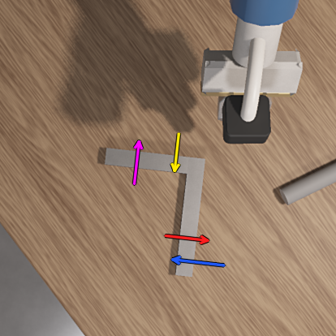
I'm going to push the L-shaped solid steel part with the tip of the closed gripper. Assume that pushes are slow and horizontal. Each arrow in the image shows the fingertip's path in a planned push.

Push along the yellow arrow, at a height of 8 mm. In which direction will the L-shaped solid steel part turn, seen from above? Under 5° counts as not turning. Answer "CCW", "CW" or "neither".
neither

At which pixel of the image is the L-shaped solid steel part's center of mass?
(172, 193)

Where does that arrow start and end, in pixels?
From (178, 133) to (174, 170)
